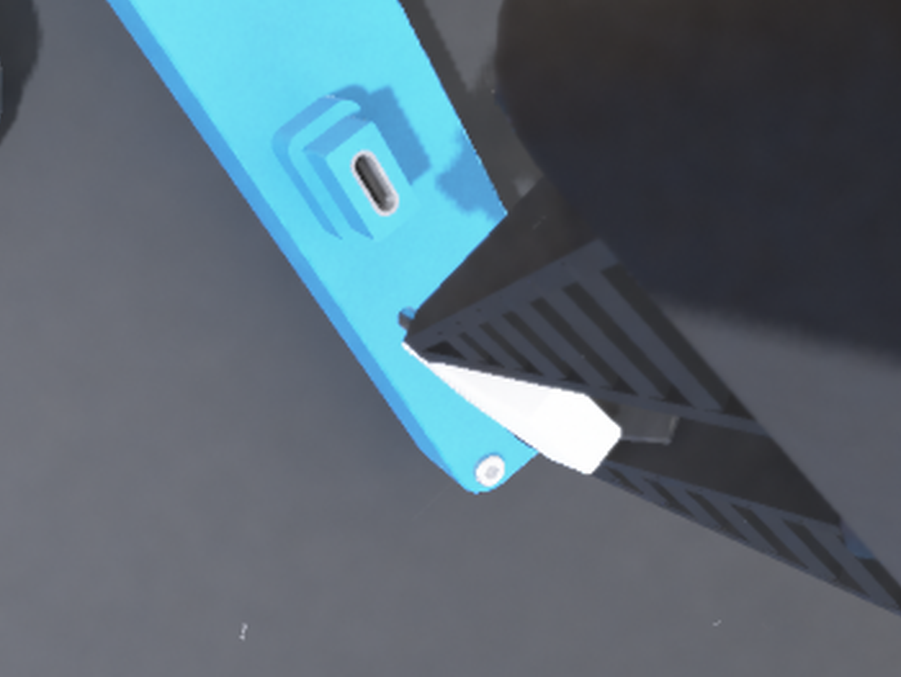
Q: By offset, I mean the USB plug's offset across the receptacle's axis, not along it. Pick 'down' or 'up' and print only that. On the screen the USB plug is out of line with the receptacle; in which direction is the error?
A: down
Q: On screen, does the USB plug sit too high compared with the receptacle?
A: No
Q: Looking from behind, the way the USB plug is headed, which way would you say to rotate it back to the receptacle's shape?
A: Clockwise.
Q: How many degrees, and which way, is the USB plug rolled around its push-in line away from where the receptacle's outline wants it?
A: 15° counterclockwise.
